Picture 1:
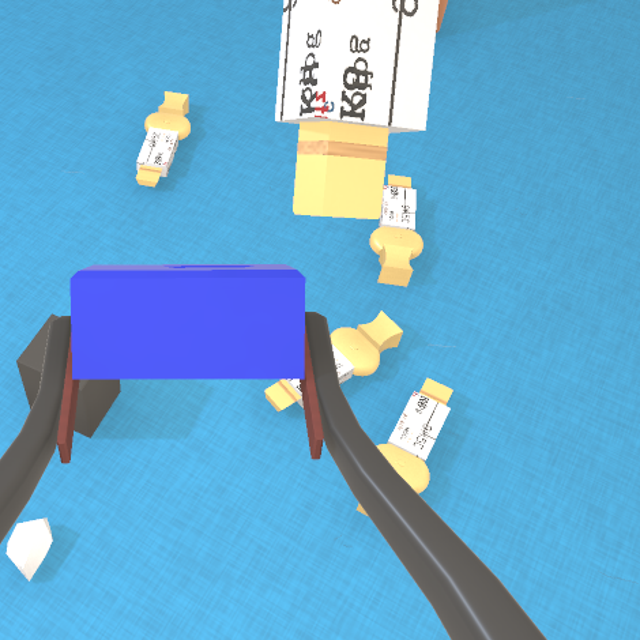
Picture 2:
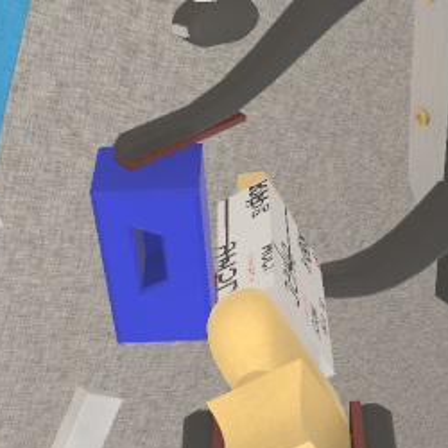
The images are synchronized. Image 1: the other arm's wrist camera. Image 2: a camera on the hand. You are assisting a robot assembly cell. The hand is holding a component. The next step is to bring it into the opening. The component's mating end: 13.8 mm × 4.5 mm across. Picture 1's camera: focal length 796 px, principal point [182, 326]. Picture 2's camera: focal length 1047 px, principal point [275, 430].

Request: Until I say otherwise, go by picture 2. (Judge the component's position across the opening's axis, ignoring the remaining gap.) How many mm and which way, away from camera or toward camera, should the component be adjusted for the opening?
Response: 21.6 mm away from the camera.

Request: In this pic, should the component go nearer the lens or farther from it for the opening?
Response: Farther

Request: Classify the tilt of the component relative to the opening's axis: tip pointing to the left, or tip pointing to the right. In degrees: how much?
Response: left, 1°

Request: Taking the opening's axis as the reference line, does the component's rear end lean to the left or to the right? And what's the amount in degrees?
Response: right, 1°

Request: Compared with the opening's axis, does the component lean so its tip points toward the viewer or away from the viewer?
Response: away

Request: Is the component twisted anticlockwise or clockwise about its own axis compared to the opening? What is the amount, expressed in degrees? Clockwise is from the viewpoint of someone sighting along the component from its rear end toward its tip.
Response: anticlockwise, 27°

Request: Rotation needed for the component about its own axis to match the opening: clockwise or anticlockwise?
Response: clockwise
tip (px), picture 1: [341, 217]
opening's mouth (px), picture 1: [208, 266]
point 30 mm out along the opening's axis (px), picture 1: [207, 89]
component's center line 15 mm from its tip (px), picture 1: [351, 108]
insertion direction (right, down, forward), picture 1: [0.01, 0.99, 0.13]
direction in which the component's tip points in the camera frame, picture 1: [-0.06, 0.99, 0.15]
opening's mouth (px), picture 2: [150, 260]
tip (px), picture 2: [267, 197]
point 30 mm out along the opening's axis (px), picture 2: [138, 358]
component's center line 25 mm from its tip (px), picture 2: [272, 271]
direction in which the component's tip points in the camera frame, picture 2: [-0.04, -0.66, 0.75]
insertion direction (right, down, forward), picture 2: [-0.02, -0.71, 0.71]
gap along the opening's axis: 8.2 mm
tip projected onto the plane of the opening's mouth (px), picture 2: [266, 173]
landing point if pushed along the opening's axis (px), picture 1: [340, 274]
